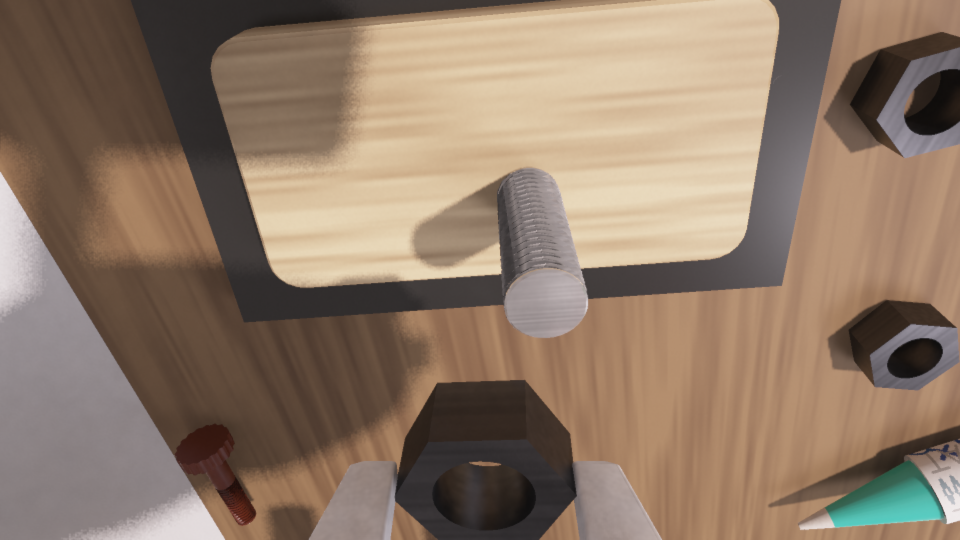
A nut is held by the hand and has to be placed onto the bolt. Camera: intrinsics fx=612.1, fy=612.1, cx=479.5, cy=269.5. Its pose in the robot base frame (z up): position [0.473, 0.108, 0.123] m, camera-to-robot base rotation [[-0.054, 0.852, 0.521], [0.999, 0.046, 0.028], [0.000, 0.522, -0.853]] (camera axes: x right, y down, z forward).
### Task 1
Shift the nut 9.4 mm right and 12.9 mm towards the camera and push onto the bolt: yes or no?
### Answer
No. Tilt the nut's rear end 2 degrees right, pivoting on its leading end. Then make that move, and slide it straight on.

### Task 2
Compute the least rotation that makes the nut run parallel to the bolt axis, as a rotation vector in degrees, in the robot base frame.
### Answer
[-2, 0, 0]

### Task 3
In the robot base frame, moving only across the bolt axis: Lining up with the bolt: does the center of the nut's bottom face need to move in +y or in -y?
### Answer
+y

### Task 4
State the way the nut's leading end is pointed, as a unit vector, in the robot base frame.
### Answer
[0.00, 0.04, -1.00]
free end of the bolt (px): (546, 306)
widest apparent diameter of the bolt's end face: 84 px
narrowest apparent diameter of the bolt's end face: 68 px
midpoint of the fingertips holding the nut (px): (484, 471)
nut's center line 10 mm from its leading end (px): (483, 496)
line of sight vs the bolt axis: 35 degrees
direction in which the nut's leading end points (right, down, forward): [0.04, -0.52, 0.85]
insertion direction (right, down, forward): [0.00, -0.52, 0.85]
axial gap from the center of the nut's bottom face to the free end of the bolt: 10.3 mm
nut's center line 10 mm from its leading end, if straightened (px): (487, 496)
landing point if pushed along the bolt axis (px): (486, 382)
